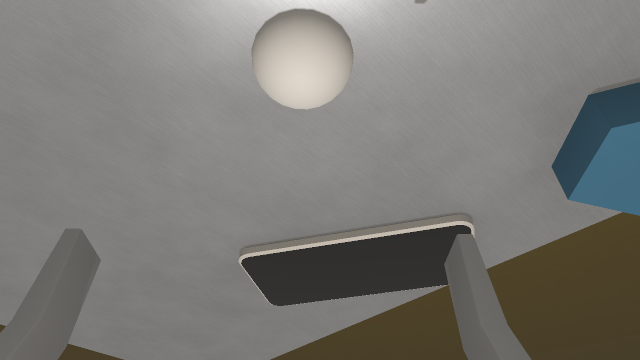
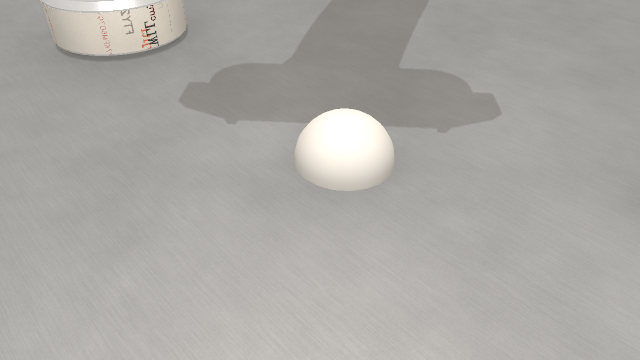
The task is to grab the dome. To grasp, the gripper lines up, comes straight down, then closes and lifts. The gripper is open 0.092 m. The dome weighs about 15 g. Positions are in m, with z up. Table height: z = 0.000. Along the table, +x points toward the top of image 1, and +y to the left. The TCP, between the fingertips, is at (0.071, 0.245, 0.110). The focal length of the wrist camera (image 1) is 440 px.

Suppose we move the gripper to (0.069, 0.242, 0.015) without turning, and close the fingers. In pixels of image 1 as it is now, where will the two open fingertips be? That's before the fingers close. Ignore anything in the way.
(184, 52) and (410, 56)

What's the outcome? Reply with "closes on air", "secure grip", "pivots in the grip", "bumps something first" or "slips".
slips
